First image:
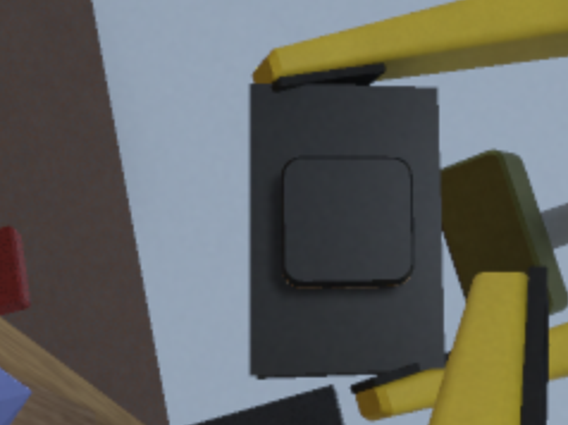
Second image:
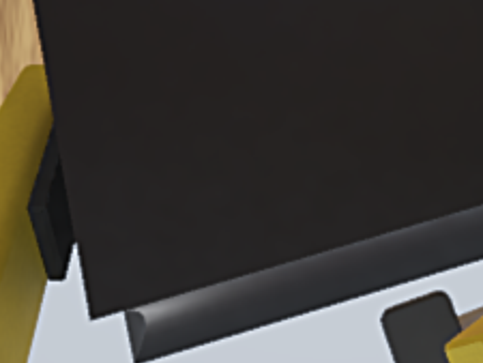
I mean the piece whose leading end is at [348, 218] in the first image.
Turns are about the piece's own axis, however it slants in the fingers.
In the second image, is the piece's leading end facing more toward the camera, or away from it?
Away

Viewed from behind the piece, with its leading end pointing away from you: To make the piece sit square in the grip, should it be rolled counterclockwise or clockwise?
Clockwise

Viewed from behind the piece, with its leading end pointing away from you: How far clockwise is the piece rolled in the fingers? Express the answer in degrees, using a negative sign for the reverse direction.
-17

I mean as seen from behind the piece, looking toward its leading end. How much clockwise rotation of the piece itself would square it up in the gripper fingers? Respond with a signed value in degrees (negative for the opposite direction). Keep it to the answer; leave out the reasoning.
17
